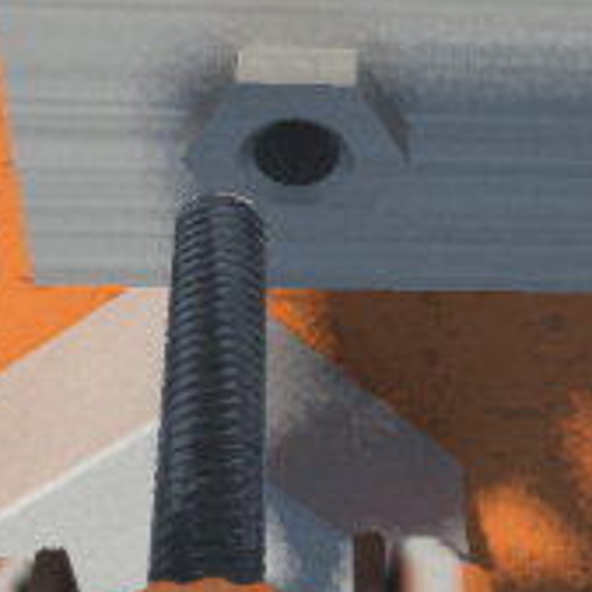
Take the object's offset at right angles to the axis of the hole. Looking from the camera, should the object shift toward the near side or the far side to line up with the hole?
Far side

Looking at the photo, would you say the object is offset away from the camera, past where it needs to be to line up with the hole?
No

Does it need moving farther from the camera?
Yes.

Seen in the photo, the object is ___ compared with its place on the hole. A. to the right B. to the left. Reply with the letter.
B

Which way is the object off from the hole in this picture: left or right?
left

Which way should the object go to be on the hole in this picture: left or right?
right

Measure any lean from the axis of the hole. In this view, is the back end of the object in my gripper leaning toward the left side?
No
